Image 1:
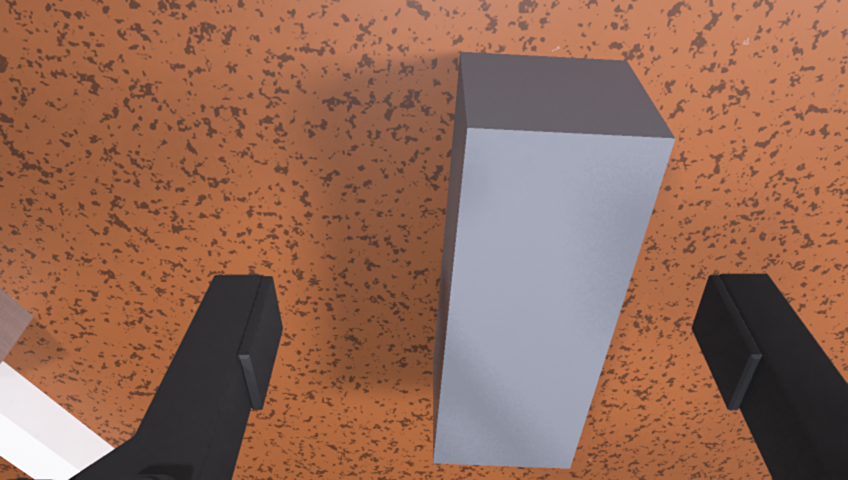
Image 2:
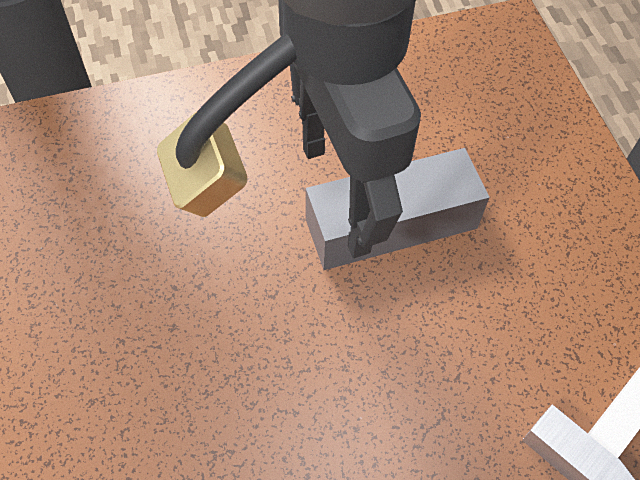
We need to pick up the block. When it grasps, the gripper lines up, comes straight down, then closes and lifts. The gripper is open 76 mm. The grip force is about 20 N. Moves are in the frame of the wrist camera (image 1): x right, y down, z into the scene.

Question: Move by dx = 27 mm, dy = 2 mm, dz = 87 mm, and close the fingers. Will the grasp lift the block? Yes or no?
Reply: Yes

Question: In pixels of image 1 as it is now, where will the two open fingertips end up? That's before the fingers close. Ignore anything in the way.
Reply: (425, 281) and (667, 280)

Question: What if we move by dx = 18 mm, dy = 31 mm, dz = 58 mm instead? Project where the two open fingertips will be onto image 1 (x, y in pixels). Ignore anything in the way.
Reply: (392, 396) and (675, 396)

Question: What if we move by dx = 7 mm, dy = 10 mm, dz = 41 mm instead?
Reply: (344, 325) and (656, 324)

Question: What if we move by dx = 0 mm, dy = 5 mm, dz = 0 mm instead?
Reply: (278, 331) and (698, 330)

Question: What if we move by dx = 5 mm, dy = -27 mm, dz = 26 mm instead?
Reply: (329, 169) and (673, 168)
